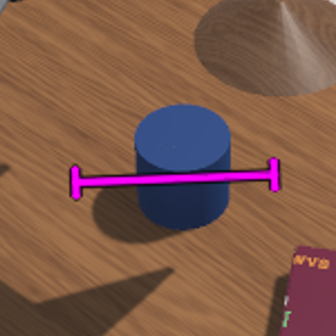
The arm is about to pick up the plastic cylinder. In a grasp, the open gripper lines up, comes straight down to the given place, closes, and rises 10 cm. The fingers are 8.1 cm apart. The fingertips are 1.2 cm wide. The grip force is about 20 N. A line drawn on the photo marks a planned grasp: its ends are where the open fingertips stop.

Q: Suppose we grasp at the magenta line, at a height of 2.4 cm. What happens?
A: It's held firmly, and lifts cleanly.
